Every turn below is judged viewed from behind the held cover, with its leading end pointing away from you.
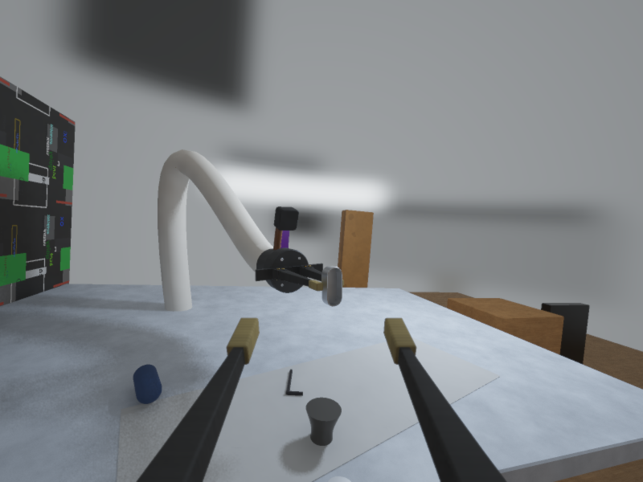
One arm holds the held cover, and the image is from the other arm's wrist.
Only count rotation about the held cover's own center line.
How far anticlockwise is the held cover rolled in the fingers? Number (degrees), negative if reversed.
-1
